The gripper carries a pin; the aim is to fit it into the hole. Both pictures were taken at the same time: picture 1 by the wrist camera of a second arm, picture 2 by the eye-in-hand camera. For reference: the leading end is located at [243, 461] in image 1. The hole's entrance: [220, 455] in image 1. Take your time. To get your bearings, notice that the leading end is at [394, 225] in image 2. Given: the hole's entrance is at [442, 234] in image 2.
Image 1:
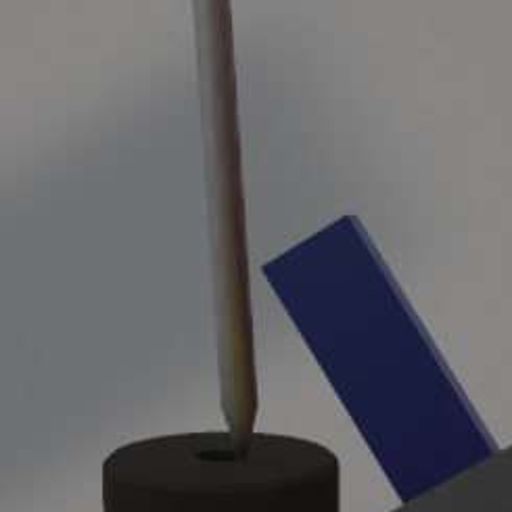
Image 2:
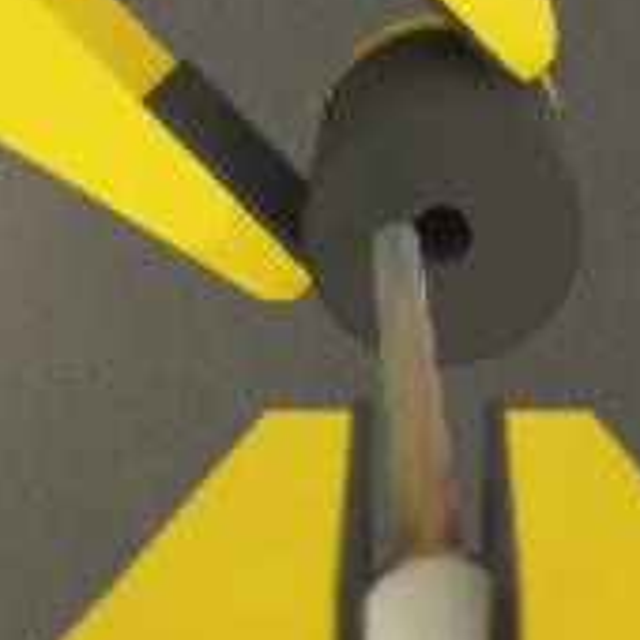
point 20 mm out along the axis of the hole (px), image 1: [217, 169]
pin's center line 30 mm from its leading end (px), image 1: [212, 16]
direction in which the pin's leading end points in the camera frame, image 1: [0.07, 1.00, 0.07]
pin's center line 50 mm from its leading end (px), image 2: [435, 614]
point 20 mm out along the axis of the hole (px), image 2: [443, 361]
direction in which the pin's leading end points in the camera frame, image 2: [-0.06, -0.12, 0.99]
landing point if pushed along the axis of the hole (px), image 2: [394, 224]
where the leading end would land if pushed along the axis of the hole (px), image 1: [243, 463]
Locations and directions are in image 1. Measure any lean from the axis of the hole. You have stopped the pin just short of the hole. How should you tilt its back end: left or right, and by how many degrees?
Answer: Right, 3°
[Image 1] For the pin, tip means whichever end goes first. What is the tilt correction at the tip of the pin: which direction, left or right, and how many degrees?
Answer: Left, 3°
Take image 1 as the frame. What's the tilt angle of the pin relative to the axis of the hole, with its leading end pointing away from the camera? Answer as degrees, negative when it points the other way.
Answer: 0
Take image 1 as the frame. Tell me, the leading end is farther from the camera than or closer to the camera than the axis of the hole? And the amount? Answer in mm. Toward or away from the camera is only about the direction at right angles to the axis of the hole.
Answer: closer, 2.4 mm
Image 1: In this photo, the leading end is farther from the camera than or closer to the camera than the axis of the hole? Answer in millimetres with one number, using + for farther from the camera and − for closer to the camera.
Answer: -2.4
